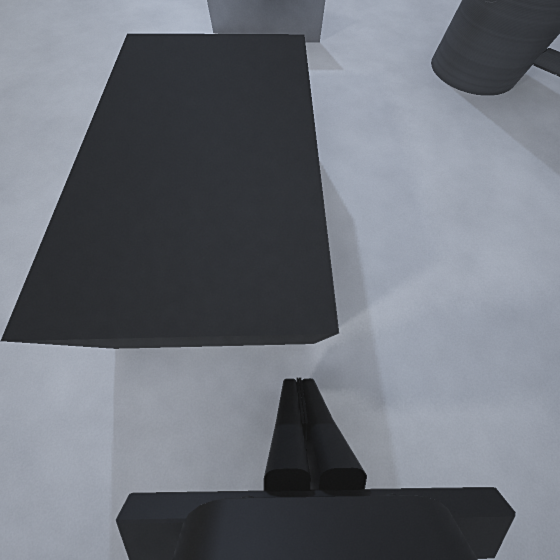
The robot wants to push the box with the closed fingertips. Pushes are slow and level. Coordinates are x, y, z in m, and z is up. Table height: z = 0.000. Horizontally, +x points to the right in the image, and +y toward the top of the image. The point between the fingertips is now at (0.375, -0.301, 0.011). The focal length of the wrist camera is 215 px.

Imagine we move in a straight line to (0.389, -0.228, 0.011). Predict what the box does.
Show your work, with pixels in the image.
The push goes from (298, 391) to (319, 251).
In the image, it goes mostly up.
The center of mass is at (216, 181). Projected to the push's height, it's at (222, 198).
The push's line passes right of the center of mass.
Pushing up, right of the center of mass, turns it counterclockwise.
Answer: It slides, and turns counterclockwise by about 20° (seen from above).

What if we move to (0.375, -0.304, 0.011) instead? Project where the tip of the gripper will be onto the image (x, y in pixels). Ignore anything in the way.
(298, 398)

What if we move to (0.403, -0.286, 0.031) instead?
(371, 356)

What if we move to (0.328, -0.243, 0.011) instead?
(212, 276)

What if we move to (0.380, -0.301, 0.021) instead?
(313, 394)

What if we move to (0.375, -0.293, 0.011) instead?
(297, 372)
